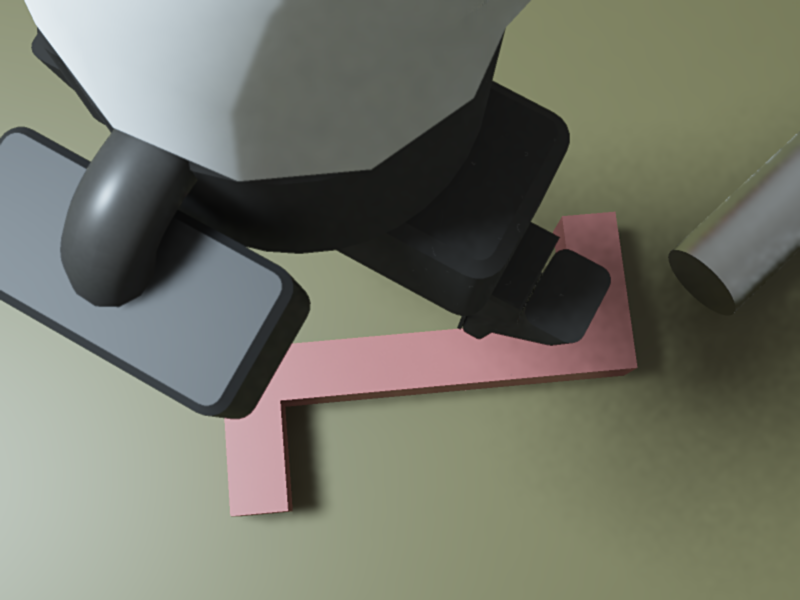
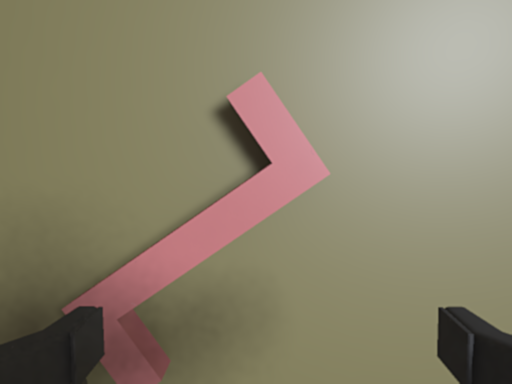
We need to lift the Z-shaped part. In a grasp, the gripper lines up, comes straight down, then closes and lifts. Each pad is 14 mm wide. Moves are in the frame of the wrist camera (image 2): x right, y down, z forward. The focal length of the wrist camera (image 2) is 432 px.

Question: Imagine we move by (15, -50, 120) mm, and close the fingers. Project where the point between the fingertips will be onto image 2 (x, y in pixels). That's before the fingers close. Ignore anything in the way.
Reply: (290, 172)

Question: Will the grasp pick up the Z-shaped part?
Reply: Yes.
